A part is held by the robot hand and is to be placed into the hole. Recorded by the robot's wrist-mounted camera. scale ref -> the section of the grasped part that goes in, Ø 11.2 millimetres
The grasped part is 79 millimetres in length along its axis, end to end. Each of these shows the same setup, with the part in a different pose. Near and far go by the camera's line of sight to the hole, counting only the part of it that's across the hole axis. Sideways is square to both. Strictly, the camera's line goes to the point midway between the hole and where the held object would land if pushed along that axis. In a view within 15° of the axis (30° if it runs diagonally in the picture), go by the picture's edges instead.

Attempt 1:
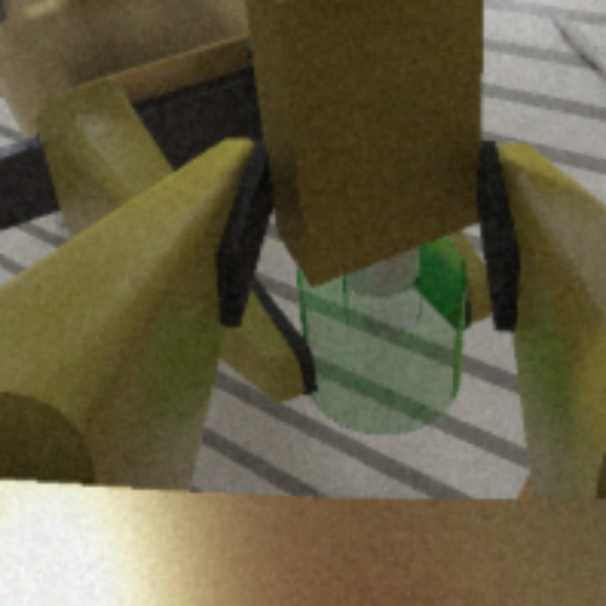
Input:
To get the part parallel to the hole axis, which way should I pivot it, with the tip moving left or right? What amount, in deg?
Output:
left, 2°

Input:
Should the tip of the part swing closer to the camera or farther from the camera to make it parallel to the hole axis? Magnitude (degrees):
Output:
closer, 1°

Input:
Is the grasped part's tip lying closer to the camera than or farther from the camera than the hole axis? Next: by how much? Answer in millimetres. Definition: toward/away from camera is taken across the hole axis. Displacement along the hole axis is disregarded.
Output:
closer, 4.2 mm
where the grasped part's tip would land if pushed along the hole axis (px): [381, 291]

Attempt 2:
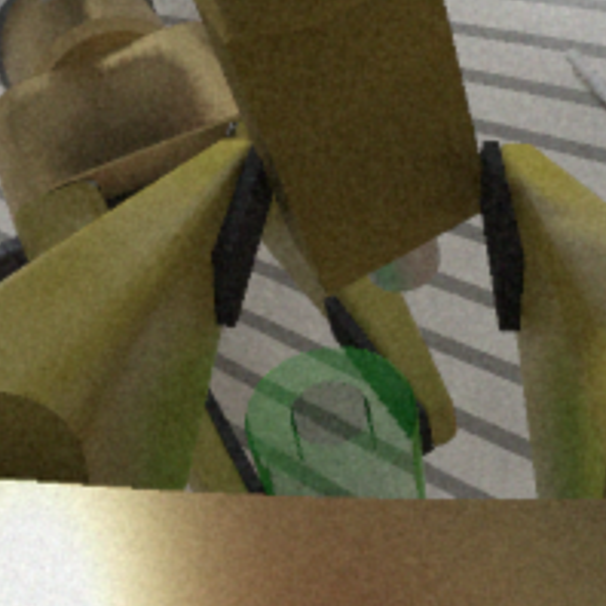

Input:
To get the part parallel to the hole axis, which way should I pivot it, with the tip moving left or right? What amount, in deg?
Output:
left, 8°

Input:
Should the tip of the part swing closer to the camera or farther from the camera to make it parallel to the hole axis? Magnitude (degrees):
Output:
closer, 2°

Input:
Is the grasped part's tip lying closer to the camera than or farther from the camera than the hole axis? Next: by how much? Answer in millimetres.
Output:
farther, 13.2 mm
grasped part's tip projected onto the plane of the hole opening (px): [411, 330]

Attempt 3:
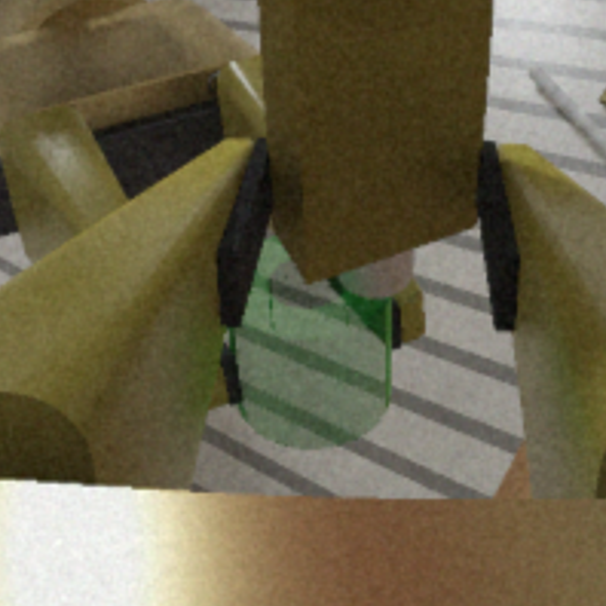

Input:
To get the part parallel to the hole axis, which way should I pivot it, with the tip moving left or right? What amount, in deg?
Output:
0°

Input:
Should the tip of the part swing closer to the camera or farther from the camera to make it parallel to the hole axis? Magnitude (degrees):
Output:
closer, 4°

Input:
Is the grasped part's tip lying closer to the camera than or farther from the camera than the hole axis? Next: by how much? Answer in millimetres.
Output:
closer, 4.4 mm
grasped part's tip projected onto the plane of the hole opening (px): [375, 299]

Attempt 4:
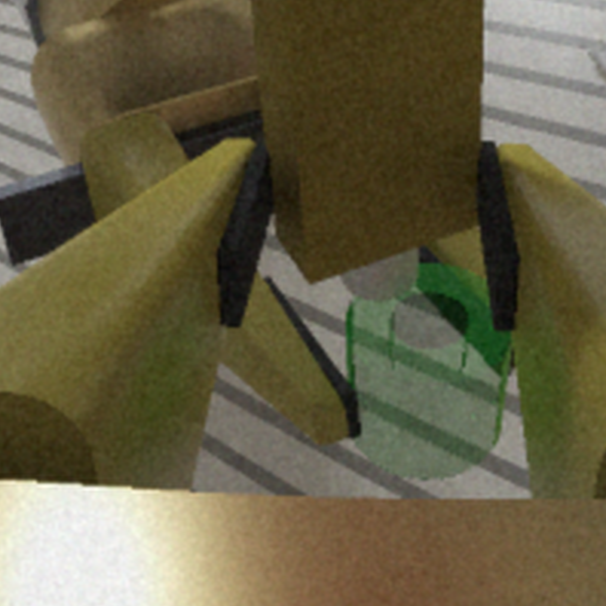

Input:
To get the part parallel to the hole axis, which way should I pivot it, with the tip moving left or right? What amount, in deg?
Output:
left, 2°

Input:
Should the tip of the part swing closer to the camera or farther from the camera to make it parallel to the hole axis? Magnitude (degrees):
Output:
farther, 3°

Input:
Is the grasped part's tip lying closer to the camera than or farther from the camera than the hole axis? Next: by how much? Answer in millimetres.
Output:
closer, 1.4 mm
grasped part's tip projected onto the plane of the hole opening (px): [379, 326]

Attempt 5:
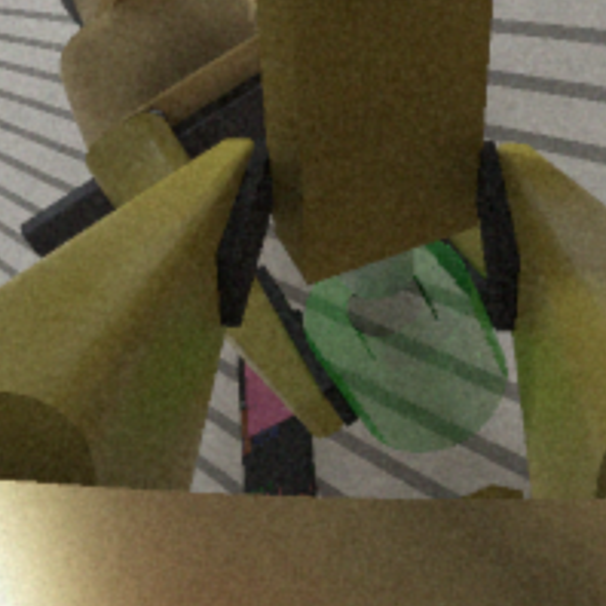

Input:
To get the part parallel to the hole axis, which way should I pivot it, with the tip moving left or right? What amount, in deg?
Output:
right, 20°

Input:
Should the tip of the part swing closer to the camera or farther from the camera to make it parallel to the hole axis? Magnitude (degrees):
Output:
farther, 1°

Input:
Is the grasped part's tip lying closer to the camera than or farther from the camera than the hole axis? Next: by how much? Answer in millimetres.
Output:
farther, 2.4 mm
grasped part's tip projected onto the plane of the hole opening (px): [384, 287]

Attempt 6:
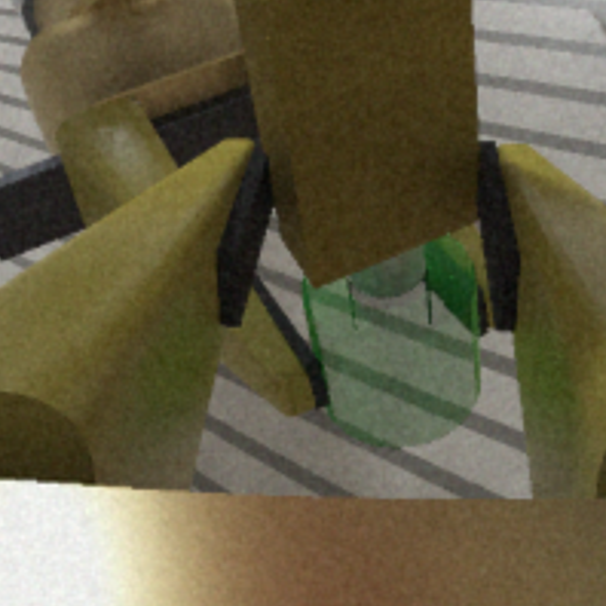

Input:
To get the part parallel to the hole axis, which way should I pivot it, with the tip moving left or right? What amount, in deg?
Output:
0°

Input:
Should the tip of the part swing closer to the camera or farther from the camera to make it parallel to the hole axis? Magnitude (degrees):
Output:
0°

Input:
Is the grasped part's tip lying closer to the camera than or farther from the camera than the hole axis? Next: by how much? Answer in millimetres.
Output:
farther, 0.2 mm
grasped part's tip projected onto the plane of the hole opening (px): [387, 278]

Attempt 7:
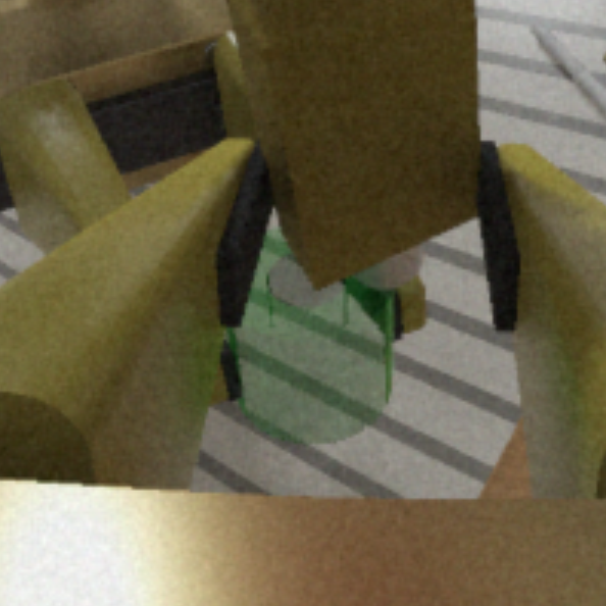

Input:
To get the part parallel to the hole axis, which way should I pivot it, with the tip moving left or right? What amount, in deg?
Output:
left, 5°

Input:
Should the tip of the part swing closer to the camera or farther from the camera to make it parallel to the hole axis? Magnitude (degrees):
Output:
closer, 9°

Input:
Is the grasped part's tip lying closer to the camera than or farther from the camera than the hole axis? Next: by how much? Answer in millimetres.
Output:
farther, 0.4 mm
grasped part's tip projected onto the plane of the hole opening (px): [385, 274]

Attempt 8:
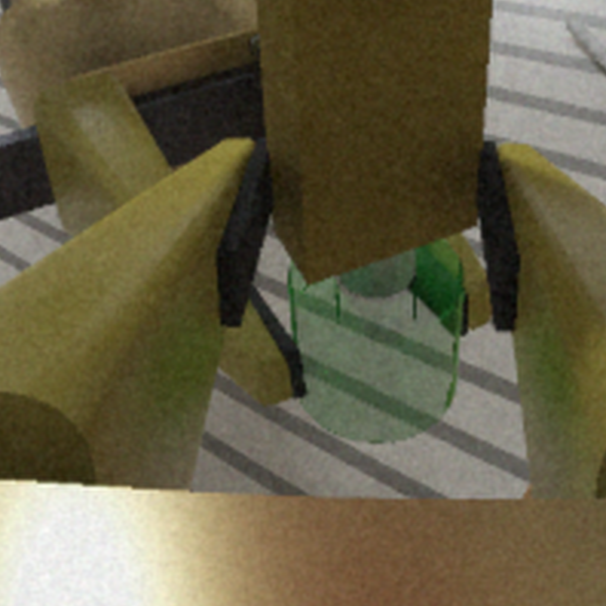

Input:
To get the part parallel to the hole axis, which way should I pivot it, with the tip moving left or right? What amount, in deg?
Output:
0°

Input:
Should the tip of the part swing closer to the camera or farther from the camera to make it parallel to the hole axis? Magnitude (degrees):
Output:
0°

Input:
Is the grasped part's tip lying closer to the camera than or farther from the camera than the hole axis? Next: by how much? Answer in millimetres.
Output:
0.0 mm
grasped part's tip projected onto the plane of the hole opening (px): [375, 273]
